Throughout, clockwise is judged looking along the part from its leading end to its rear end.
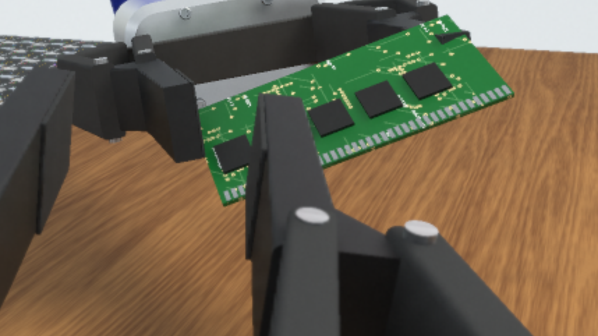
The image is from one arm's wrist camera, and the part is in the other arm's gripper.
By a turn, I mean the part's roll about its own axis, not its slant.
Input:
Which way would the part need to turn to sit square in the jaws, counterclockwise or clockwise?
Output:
clockwise
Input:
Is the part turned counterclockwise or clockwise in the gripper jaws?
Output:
counterclockwise
